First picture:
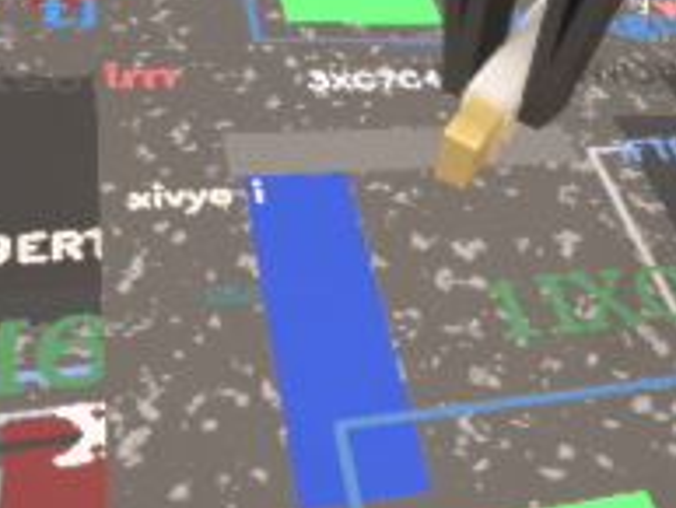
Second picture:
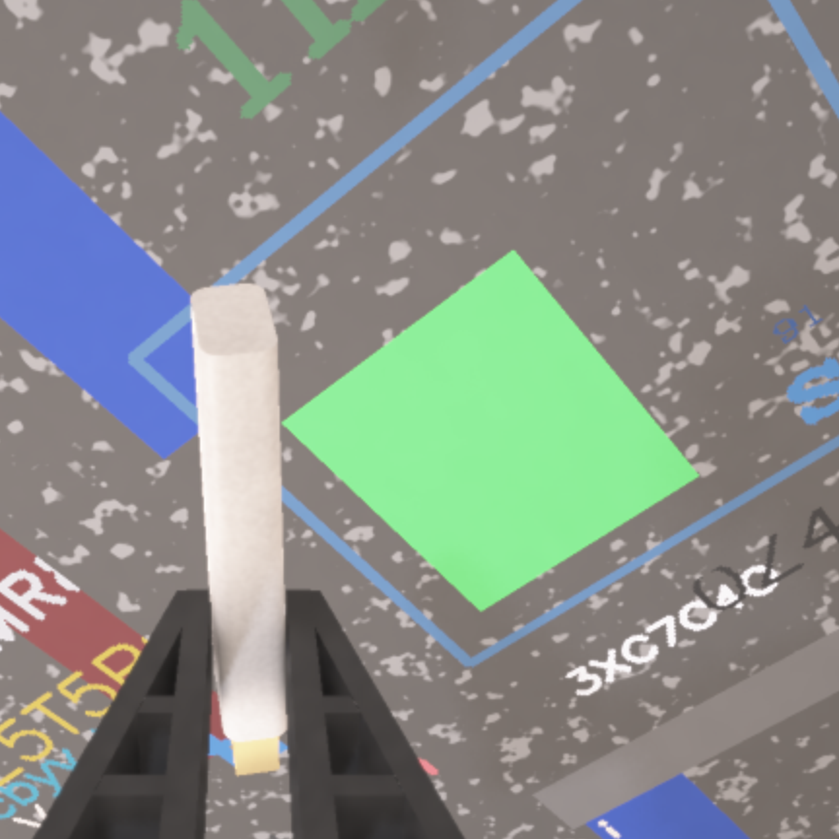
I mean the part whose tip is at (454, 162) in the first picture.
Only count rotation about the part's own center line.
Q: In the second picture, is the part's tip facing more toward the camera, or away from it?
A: Away
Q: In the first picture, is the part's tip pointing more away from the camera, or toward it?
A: Toward
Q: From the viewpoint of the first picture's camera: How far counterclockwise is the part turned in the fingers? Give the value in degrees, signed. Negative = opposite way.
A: -8
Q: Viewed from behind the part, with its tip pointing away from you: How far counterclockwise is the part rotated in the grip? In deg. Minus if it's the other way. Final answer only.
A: 8
